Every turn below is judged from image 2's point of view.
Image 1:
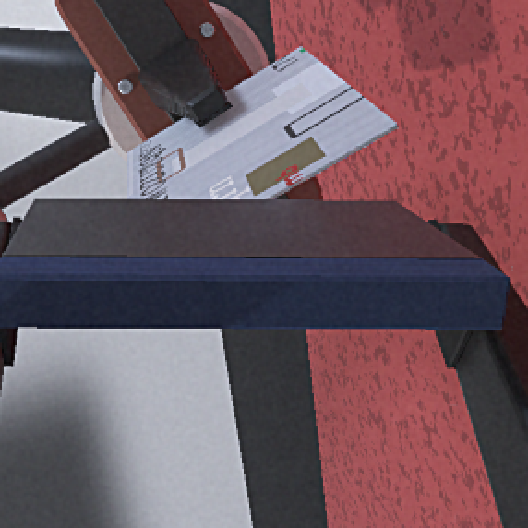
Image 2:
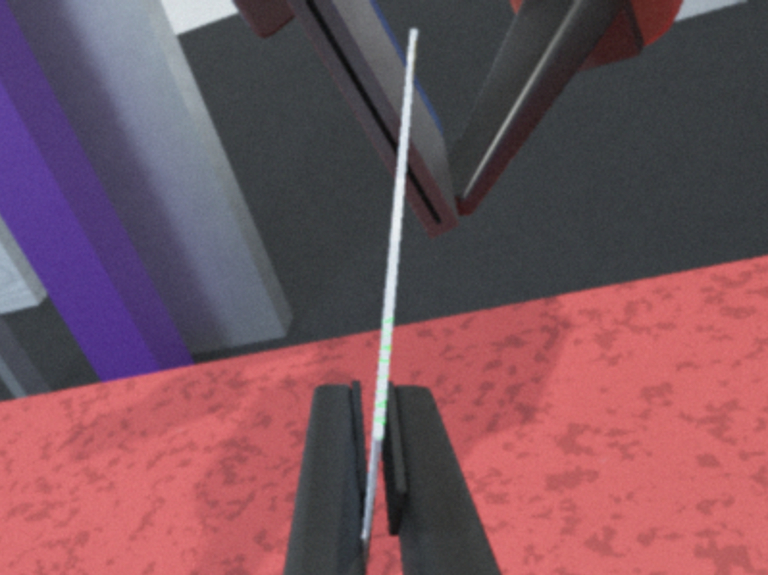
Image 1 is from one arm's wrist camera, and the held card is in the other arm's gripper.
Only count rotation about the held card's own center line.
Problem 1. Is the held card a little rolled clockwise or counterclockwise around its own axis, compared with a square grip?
Counterclockwise

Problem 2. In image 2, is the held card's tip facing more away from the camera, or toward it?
Away

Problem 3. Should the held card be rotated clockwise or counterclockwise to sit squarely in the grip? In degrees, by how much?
2.3° clockwise
